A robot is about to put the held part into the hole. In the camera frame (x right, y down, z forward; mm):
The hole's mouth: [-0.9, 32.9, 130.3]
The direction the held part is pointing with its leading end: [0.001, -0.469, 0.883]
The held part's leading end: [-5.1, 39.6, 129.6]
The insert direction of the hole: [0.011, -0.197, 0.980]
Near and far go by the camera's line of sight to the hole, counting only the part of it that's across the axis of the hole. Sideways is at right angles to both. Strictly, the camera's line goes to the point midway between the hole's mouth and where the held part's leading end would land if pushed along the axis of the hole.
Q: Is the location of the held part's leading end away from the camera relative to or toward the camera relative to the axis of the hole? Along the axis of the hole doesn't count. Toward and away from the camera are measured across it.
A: Away
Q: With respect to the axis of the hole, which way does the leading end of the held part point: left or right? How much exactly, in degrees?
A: 2 deg left
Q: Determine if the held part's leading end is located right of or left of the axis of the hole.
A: Left
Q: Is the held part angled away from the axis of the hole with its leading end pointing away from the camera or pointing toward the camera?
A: Toward
